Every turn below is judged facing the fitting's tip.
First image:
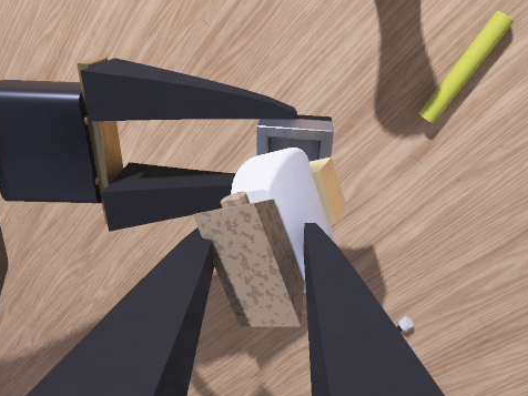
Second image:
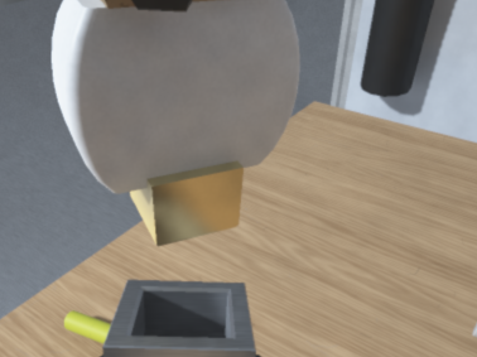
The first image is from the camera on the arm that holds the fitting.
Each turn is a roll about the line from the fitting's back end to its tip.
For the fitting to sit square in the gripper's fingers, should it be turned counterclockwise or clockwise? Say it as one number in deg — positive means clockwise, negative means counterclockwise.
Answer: -23

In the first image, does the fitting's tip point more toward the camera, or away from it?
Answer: away
